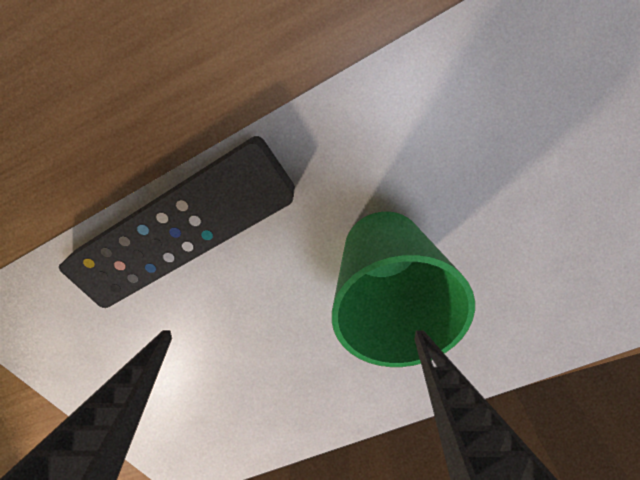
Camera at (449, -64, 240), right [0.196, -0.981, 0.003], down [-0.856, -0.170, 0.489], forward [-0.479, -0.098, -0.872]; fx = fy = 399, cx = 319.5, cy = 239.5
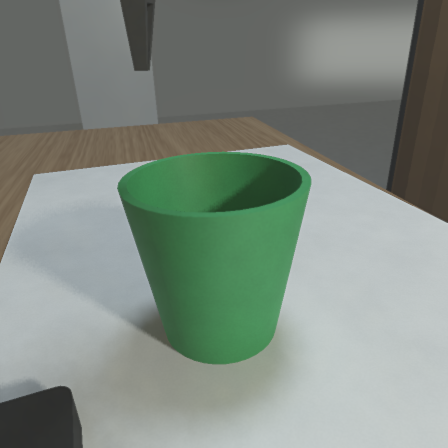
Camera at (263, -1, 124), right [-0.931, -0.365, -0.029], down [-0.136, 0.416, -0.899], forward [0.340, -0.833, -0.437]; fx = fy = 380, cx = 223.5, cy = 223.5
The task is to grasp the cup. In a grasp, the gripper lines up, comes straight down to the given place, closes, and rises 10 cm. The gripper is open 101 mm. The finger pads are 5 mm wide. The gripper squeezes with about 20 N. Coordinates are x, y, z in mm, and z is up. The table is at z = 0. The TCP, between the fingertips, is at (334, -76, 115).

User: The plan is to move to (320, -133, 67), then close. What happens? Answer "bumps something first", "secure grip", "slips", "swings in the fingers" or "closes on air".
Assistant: secure grip
